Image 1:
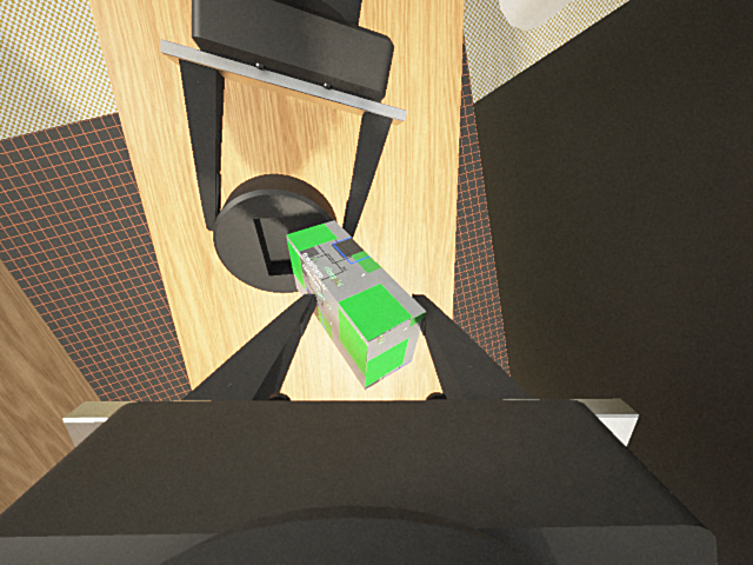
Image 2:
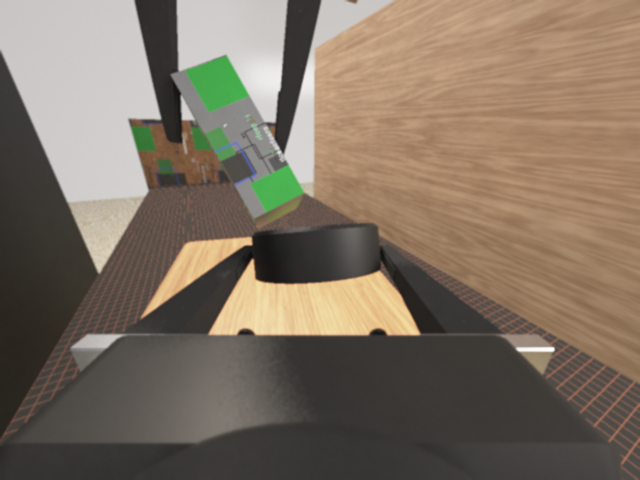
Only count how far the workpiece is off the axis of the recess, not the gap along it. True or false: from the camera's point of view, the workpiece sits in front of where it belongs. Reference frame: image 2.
True

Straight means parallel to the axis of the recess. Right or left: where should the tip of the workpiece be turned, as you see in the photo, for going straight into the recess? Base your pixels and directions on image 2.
left

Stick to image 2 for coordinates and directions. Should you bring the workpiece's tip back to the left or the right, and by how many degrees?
The left, 25°

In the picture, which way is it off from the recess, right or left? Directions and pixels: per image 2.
left

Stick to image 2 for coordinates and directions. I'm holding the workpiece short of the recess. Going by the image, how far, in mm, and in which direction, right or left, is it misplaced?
17.0 mm, left
